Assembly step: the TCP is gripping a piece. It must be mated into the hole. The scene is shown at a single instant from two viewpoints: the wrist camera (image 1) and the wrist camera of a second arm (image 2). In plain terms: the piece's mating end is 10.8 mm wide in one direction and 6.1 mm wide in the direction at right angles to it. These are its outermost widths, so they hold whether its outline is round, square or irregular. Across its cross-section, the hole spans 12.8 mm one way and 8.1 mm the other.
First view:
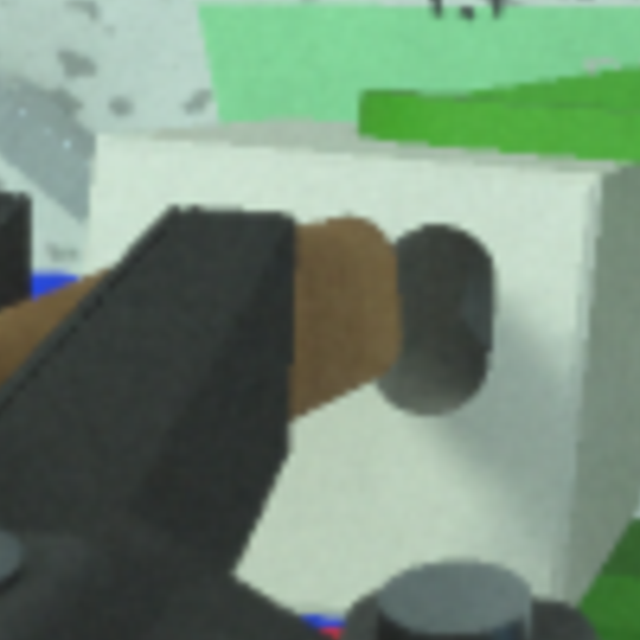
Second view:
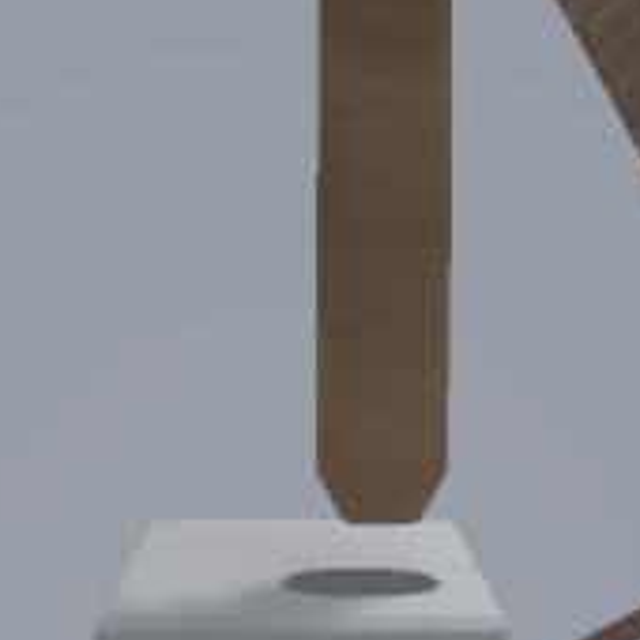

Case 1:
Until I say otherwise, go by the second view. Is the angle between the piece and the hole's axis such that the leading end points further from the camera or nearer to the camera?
nearer
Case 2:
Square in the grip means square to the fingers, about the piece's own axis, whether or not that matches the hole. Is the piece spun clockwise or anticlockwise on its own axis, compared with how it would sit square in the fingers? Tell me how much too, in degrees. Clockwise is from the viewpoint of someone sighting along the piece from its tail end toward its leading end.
10 degrees anticlockwise
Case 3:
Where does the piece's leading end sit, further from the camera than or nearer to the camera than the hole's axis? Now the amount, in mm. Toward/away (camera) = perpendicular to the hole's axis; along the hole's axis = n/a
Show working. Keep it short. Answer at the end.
The second view: leading end at (381, 520), hole at (360, 582)
The first view: leading end at (366, 295), hole at (433, 320)
Let g be the gap along the axis, d the offset away from the second view's camera, and s the offset to the right in the second view
s ≈ 1.6 mm
In the second view it looks 5.1 mm out along the axis: 0.96 g + 0.26 d = 5.1
In the first view it looks 3.0 mm out along the axis: 0.21 g + 0.79 d - 0.57 s = 3.0
Solving: g = 4.3 mm, d = 3.8 mm
Answer: 3.8 mm further
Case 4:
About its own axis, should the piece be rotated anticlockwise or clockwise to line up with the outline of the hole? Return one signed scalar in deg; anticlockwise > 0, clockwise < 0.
-10
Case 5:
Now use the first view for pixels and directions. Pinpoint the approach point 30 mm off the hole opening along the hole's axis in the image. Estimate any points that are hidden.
(326, 376)
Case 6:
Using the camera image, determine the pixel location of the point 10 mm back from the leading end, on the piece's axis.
(324, 309)
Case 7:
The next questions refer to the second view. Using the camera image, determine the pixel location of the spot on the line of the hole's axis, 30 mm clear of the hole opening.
(364, 201)
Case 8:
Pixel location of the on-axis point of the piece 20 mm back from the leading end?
(384, 275)
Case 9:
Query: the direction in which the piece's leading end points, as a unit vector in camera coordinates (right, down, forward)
[0.00, 0.96, 0.28]
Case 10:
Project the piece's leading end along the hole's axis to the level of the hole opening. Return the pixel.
(380, 570)
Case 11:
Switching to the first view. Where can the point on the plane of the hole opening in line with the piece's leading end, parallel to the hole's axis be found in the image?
(380, 289)
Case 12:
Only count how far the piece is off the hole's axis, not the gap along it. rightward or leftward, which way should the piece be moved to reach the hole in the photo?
rightward
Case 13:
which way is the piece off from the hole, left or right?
left
